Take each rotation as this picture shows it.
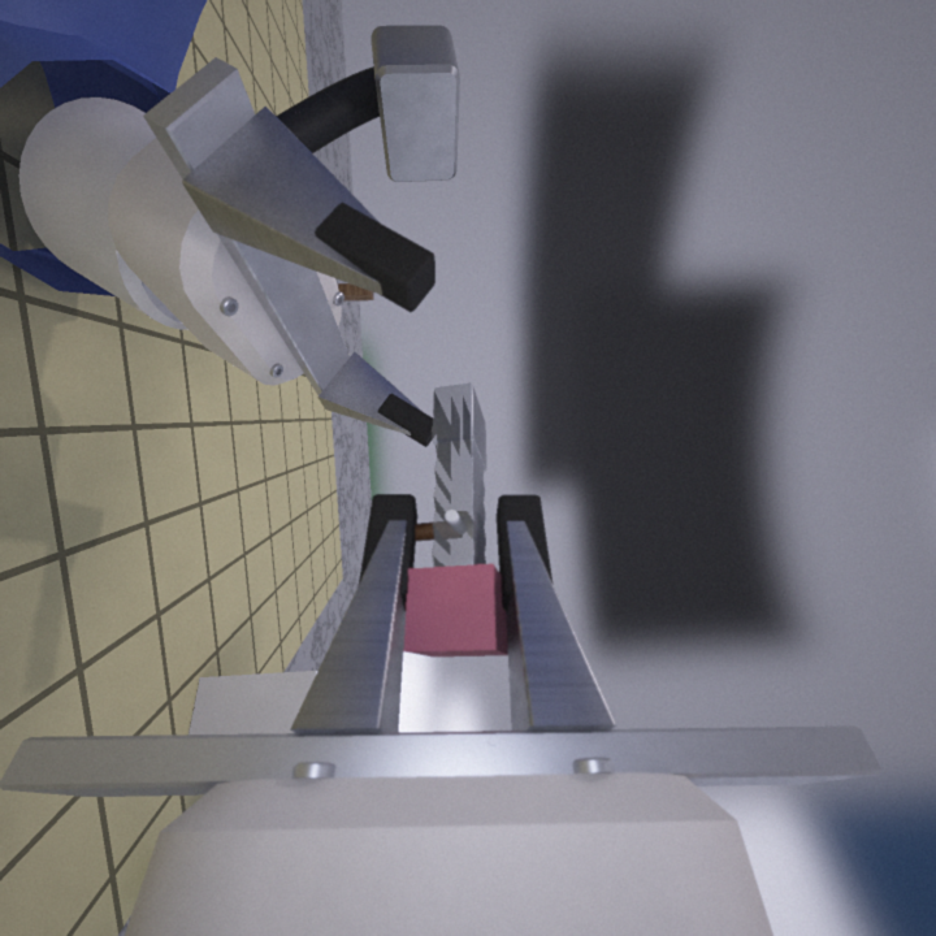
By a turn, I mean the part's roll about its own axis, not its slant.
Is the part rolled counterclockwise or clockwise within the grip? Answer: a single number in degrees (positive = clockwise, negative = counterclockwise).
-14
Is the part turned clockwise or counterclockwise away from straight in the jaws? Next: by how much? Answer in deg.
Counterclockwise, 14°
